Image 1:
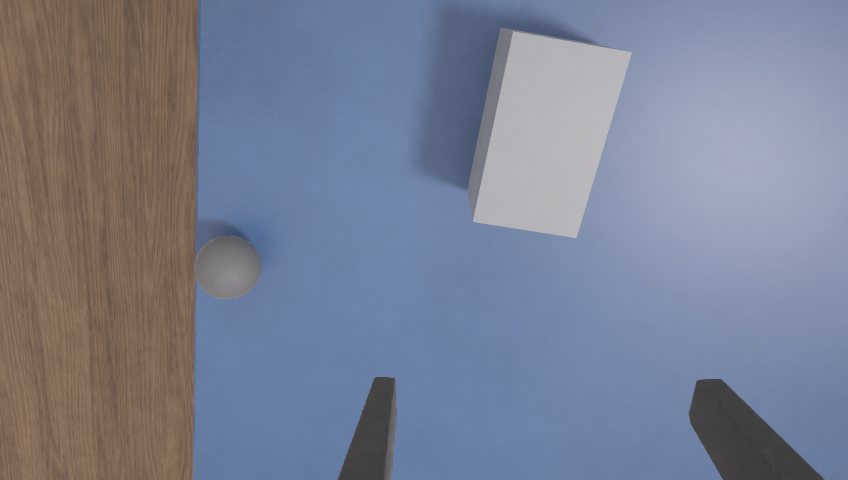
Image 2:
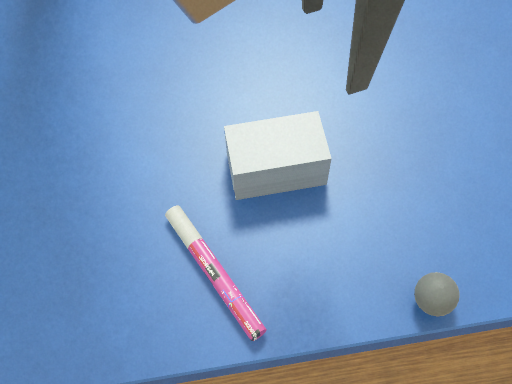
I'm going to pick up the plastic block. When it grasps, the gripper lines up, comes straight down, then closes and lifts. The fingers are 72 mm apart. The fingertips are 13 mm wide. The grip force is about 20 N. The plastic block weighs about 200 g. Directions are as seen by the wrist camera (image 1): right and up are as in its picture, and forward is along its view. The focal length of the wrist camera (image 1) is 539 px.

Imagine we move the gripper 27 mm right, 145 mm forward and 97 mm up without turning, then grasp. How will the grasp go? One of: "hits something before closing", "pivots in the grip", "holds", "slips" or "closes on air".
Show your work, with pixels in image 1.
Open fingertips: (464, 124) and (605, 124)
Their height above the table: 17 mm
Way in: clear.
The fingers overlap it by 32 mm from their tips.
Width at the pads: 54 mm
Once gripped, the pads press on it about 10° from head-on.
Weight: about 200 g
Center of mass: (537, 131), 2 mm horizontally from the middle of where it's gripped
The pads can hold that.
Answer: holds

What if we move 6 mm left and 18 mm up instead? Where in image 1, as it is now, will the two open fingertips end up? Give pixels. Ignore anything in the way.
(372, 322) and (668, 324)

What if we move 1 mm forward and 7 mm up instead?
(396, 368) and (689, 369)

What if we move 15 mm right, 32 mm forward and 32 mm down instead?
(452, 470) and (691, 472)

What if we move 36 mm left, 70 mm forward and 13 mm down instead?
(309, 377) and (502, 378)

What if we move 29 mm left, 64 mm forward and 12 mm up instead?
(324, 311) and (523, 312)

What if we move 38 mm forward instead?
(402, 361) and (632, 362)

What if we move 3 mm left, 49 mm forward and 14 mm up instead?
(395, 311) and (611, 312)
